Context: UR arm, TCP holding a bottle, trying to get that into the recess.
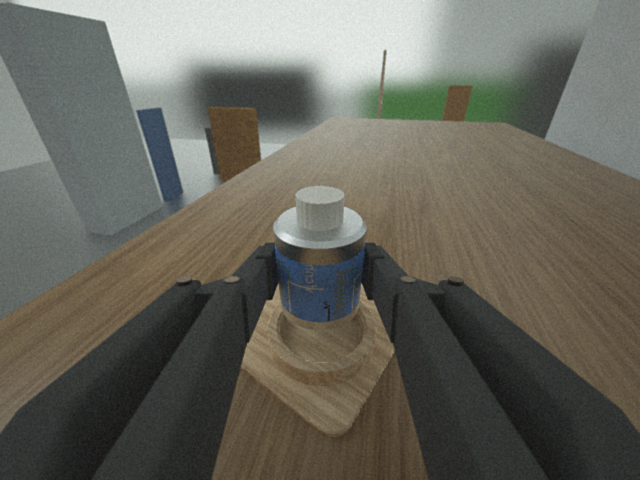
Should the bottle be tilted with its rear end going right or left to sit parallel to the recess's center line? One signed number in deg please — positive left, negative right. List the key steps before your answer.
Lower end at (320, 302)
50 mm back along its center line: (320, 217)
If it were straight, that would be at (320, 217)
The difference has a component of 0.0 px left
At about 2.28 px/mm, that's 0.0 / 2.28 = 0.0 mm
Its rear end leans asin(0.0 / 50) = 0° that way
=> 0

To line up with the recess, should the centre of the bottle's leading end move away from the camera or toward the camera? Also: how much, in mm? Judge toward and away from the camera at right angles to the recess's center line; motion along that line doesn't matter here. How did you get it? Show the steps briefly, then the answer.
Lower end at (320, 302), recess at (321, 322)
Gap along the axis ≈ 9.5 mm
Pushed straight in, it lands at (320, 315)
Its miss has a component of 7.3 px away from the camera
Scale that way ≈ 1.4 px/mm
Offset = 7.3 / 1.4 = 5.2 mm
=> toward, 5.2 mm
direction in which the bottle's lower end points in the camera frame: [0.00, 0.86, 0.51]
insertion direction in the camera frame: [0.00, 0.86, 0.51]
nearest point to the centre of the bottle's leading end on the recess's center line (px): (321, 309)
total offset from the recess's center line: 5.3 mm
